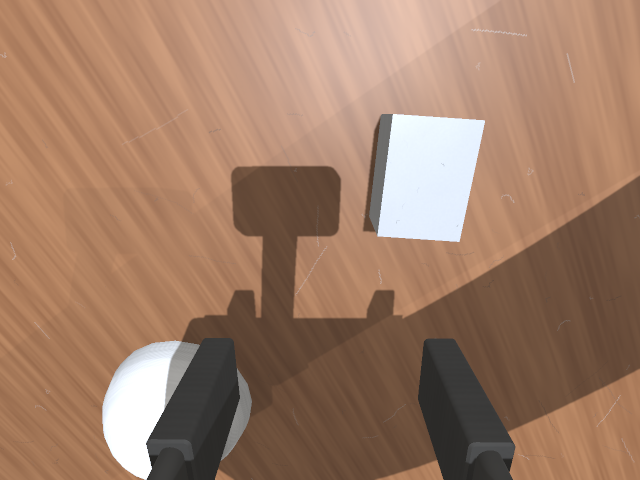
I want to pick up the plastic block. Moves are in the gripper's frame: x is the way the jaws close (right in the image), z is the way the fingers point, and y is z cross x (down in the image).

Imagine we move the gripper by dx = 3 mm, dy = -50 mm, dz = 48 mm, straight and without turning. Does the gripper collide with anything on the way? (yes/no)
yes

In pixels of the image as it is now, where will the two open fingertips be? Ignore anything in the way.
(264, 177) and (408, 176)
